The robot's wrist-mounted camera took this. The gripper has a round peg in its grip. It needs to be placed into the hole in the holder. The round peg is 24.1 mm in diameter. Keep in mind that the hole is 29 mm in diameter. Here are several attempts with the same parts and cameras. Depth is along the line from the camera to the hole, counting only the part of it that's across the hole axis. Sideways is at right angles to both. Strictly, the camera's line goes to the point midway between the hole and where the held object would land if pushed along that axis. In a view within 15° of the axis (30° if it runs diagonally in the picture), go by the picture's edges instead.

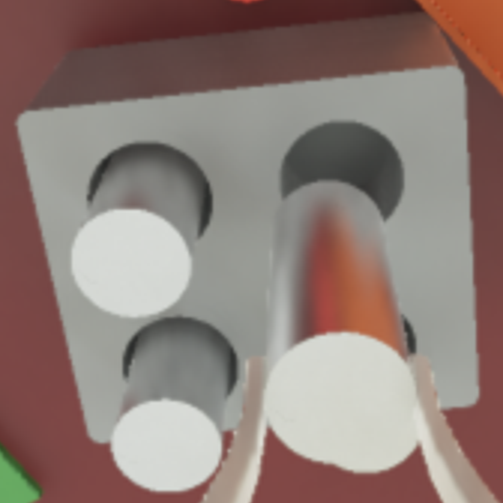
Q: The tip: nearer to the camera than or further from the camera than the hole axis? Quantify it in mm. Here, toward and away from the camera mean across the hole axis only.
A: 2.7 mm further
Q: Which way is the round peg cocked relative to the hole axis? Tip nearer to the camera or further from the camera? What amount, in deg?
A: 0.0 degrees
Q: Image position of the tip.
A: (327, 234)
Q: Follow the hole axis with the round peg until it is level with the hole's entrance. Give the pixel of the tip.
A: (324, 194)
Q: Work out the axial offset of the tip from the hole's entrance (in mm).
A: 24.1

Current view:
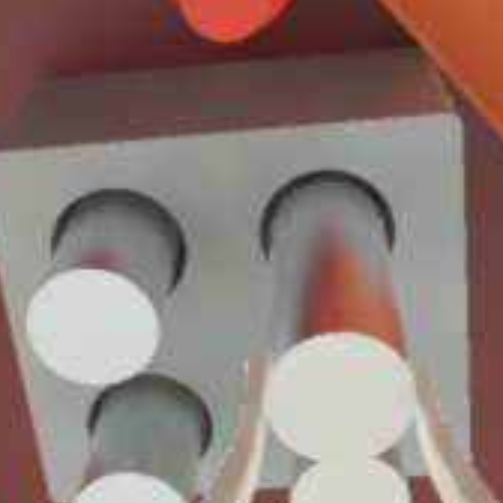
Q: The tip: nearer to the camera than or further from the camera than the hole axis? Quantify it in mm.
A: 0.0 mm
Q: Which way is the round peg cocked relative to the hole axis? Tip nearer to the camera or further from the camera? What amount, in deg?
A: 0.0 degrees
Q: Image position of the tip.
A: (327, 234)
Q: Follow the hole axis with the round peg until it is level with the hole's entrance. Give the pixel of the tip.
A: (327, 233)
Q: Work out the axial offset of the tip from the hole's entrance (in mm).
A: 0.2

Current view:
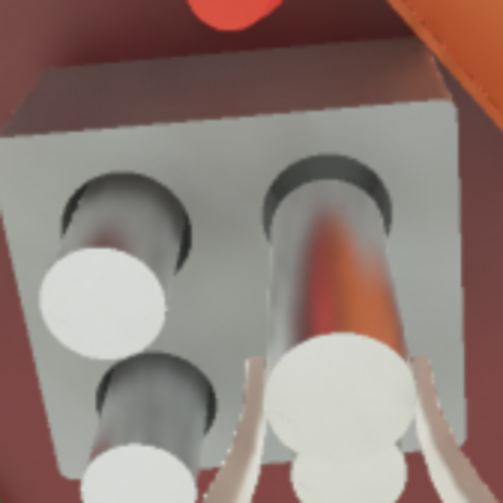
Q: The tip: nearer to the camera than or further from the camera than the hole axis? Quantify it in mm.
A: 0.5 mm nearer
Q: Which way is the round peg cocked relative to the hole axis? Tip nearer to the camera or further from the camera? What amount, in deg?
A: 0.0 degrees
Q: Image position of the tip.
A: (327, 232)
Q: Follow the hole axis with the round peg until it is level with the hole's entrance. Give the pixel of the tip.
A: (326, 214)
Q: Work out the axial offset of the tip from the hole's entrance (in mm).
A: 10.4

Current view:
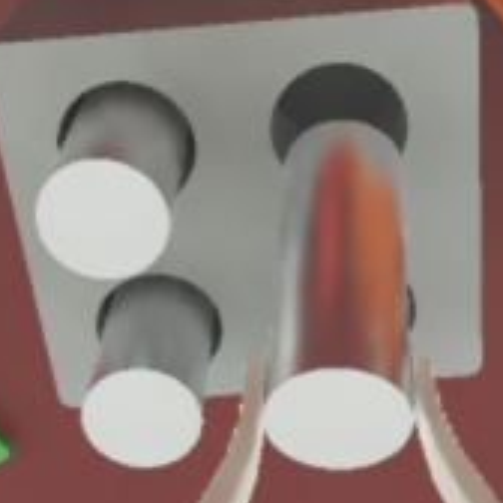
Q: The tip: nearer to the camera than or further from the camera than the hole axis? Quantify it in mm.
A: 5.4 mm further
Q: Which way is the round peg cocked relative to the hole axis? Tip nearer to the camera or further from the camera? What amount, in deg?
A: 12.6 degrees nearer
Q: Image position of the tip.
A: (343, 170)
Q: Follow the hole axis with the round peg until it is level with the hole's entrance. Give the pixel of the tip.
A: (341, 153)
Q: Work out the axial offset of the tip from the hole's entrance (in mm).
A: 8.9

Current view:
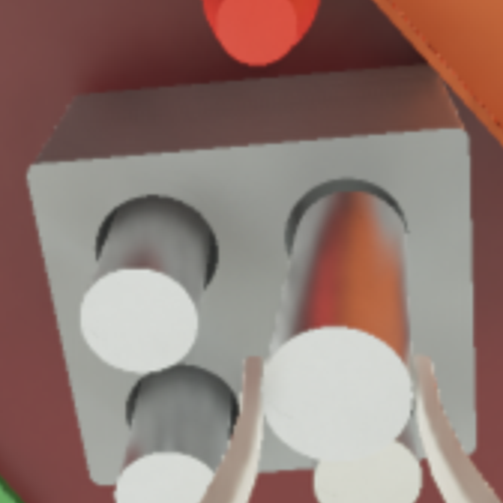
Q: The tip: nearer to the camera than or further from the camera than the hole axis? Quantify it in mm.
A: 7.5 mm nearer
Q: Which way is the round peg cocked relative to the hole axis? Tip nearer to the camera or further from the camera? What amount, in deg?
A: 3.1 degrees further
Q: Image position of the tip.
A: (351, 244)
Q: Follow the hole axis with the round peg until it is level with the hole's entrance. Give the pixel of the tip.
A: (346, 206)
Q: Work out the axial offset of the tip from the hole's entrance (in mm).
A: 22.3

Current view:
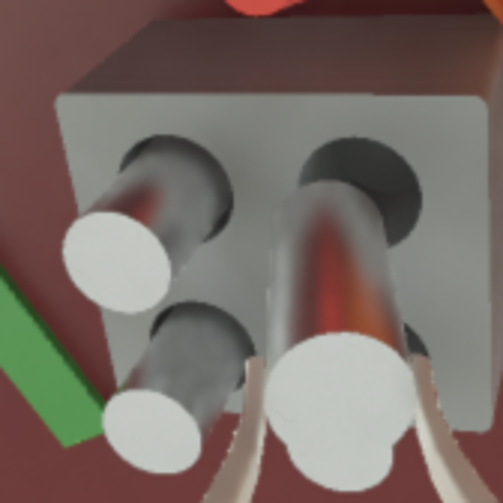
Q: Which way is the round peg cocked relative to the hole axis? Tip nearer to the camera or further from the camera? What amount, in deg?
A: 11.5 degrees further
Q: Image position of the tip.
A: (327, 234)
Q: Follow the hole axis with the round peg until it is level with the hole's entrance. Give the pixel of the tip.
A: (348, 194)
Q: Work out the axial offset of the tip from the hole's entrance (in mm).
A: 19.4

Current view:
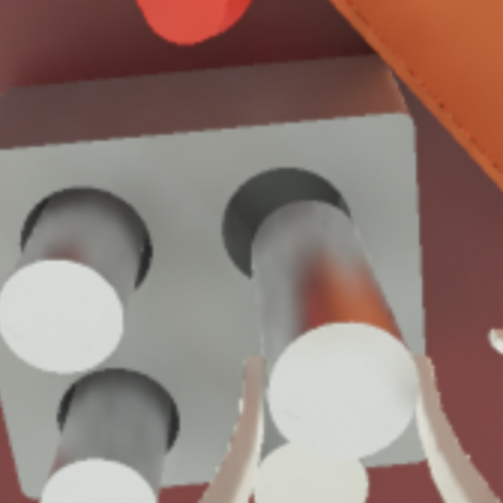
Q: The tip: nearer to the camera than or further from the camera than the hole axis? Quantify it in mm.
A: 2.0 mm further
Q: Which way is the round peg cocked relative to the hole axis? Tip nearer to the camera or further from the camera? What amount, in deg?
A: 3.3 degrees further
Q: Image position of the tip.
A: (307, 254)
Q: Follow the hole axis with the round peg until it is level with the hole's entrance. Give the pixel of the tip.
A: (305, 237)
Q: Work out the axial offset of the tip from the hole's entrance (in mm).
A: 10.3

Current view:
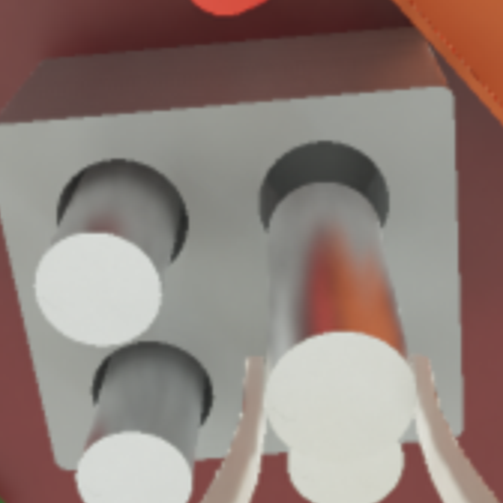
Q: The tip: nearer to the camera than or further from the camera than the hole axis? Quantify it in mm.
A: 2.9 mm further
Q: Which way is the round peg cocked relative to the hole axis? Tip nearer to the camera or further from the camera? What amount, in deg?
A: 0.3 degrees further
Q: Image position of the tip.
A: (324, 235)
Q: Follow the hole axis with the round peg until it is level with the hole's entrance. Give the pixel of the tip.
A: (323, 216)
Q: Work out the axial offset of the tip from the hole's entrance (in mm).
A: 11.0
